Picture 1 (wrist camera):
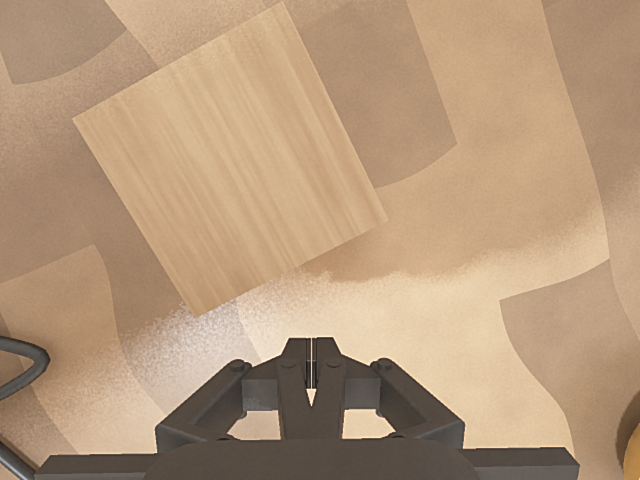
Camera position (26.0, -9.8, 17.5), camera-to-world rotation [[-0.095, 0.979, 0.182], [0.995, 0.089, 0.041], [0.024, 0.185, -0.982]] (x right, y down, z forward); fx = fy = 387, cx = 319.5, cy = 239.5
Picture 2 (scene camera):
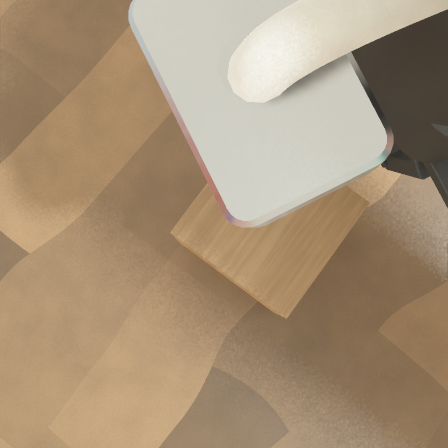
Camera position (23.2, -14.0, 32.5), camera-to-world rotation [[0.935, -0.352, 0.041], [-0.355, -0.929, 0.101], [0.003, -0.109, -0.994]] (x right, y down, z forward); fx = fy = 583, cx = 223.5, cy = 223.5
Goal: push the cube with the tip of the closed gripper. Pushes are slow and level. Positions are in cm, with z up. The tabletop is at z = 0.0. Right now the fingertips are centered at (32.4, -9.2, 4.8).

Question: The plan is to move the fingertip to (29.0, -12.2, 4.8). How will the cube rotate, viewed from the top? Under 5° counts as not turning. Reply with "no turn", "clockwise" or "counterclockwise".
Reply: clockwise
